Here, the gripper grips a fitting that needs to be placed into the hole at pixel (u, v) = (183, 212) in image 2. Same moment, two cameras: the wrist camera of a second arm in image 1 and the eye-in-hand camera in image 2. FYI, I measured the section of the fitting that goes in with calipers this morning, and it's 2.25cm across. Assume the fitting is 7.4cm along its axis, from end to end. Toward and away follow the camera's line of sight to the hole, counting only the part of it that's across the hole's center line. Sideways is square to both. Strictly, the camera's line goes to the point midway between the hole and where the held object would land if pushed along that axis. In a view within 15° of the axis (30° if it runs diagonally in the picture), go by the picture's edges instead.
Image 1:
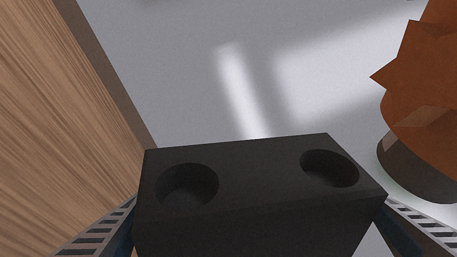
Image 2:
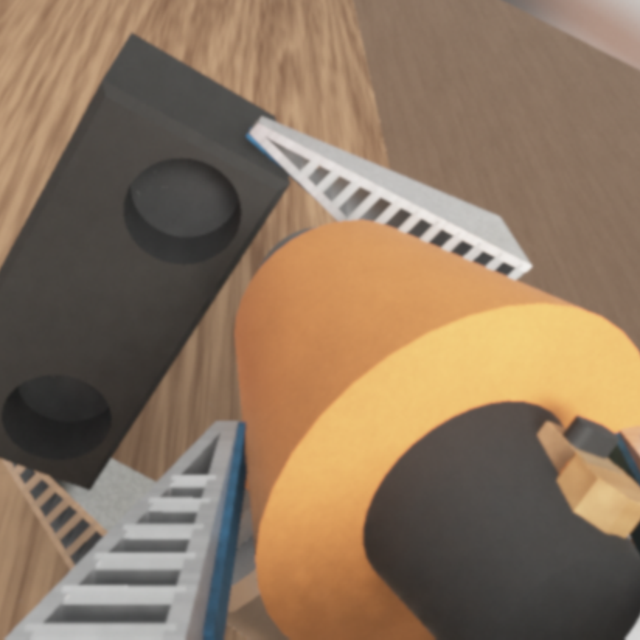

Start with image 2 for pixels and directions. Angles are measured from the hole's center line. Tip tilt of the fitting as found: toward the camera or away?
As found, the tip is tilted 2° toward the camera.
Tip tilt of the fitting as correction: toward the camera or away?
As correction, the tip should be tilted 2° away from the camera.
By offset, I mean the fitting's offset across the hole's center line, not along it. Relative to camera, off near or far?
Far
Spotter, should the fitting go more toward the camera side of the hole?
Yes
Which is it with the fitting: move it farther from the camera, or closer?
Move it closer to the camera, 6.8 mm.
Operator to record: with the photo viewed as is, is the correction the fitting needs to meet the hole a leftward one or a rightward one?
Leftward
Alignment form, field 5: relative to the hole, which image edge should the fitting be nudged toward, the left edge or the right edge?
Left edge
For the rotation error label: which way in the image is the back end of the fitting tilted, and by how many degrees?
Right, 14°
